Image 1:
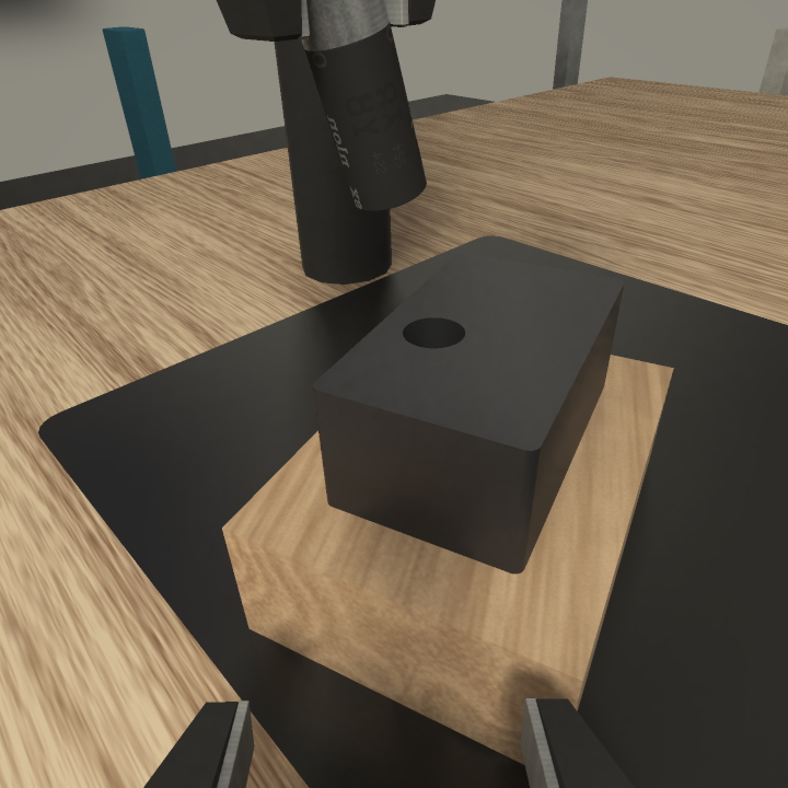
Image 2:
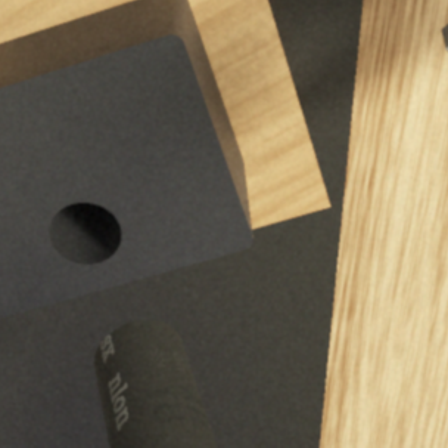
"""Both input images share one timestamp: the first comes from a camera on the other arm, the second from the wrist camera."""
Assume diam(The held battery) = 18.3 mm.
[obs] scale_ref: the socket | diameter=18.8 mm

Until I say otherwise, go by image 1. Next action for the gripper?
Swing the held battery's back end 13° right and 8° farther from the camera, pivoting on its tip. Shift the held battery 11.2 mm right and 12.5 mm farther from the camera. Then slide it straight in.
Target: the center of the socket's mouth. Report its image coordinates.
[433, 332]
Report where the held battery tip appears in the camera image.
[390, 192]
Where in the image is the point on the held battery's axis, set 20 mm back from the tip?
[367, 109]
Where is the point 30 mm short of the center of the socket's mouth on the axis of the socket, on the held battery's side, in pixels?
[434, 235]
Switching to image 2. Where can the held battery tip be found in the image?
[138, 354]
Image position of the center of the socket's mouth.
[85, 234]
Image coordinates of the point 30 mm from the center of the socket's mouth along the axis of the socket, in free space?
[67, 308]
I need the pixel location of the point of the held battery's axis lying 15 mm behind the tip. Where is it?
[153, 411]
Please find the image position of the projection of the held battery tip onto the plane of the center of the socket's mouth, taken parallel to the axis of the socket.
[150, 231]
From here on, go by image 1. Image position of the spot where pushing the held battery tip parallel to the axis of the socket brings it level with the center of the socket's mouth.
[395, 354]
